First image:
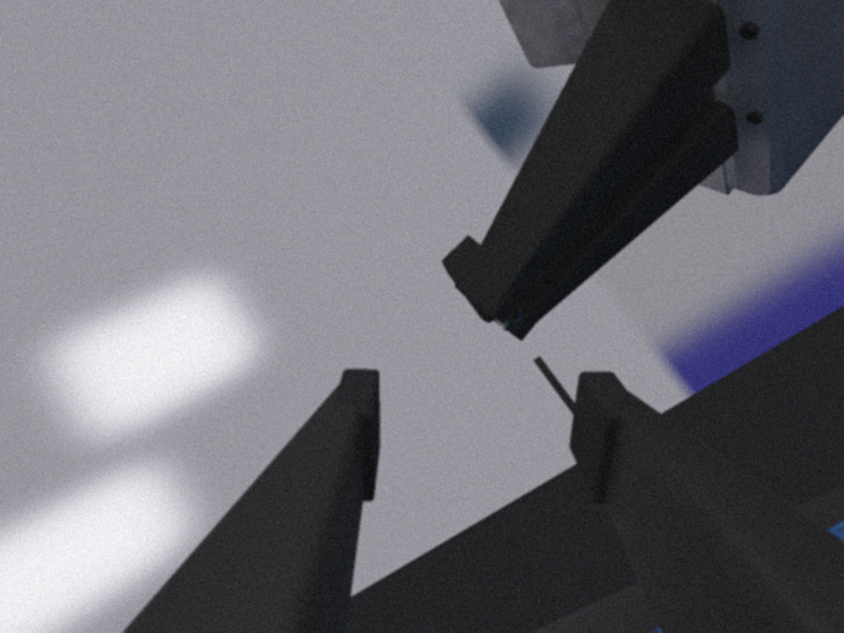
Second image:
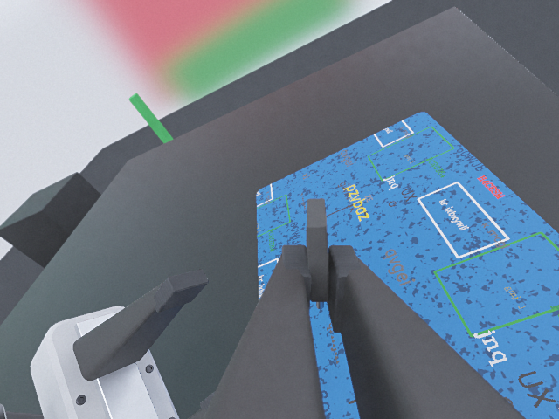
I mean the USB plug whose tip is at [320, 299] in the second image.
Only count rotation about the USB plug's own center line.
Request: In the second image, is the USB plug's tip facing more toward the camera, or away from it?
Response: away

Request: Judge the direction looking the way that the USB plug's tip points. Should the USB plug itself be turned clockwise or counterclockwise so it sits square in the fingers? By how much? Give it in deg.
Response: 5 degrees counterclockwise
